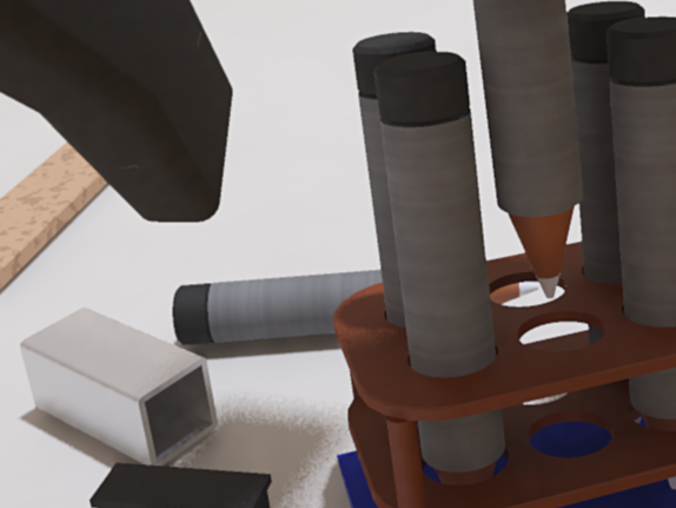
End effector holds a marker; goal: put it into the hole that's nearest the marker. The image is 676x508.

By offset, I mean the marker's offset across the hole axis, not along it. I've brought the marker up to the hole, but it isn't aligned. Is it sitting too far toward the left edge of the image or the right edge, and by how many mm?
The left edge, 1.7 mm
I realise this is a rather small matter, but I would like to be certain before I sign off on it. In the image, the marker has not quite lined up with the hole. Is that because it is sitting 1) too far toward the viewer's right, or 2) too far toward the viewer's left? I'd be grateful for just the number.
2
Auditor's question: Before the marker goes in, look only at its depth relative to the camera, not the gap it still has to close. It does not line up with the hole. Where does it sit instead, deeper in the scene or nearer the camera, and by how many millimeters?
Deeper in the scene, 1.4 mm
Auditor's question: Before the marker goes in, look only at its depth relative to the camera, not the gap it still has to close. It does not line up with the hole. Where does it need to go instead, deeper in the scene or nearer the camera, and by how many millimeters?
Nearer the camera, 1.4 mm
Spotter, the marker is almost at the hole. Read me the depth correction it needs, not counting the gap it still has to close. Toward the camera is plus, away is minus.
+1.4 mm
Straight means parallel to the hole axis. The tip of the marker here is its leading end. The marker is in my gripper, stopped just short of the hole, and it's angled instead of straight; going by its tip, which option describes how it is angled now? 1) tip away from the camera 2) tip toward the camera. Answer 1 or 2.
1
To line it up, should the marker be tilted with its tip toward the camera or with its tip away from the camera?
Tilt it 4° with its tip toward the camera.
